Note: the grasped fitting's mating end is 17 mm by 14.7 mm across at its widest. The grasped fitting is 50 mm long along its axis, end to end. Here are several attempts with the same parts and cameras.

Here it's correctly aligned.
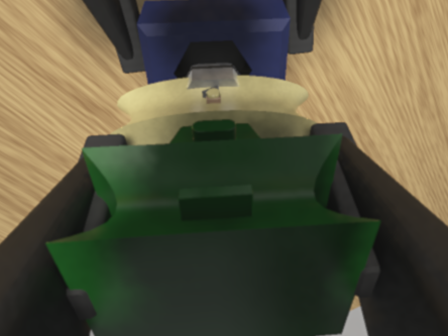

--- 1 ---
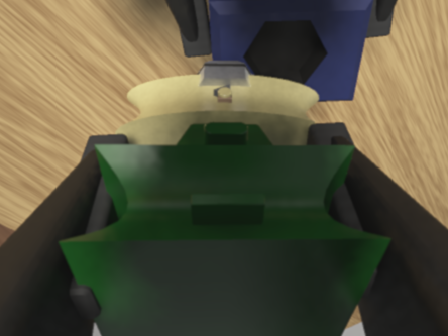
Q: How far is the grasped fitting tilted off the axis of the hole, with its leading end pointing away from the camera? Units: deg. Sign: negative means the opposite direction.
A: -1.9

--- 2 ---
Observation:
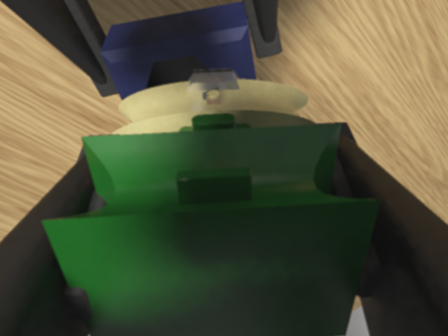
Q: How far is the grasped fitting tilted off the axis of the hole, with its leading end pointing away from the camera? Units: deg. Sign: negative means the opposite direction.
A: 6.1

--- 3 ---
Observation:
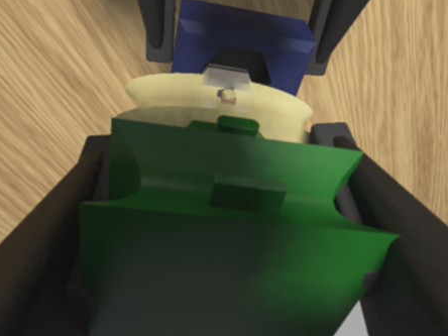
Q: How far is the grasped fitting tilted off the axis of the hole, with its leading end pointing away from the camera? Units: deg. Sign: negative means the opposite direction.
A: 2.5

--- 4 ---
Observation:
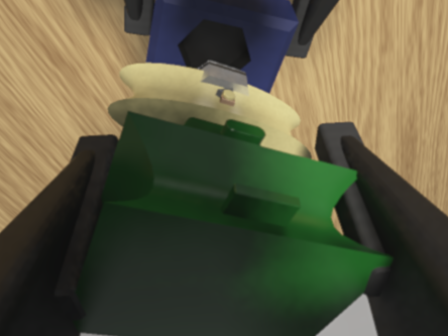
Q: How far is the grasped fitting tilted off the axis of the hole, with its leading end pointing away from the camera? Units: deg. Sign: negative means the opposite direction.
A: 1.0
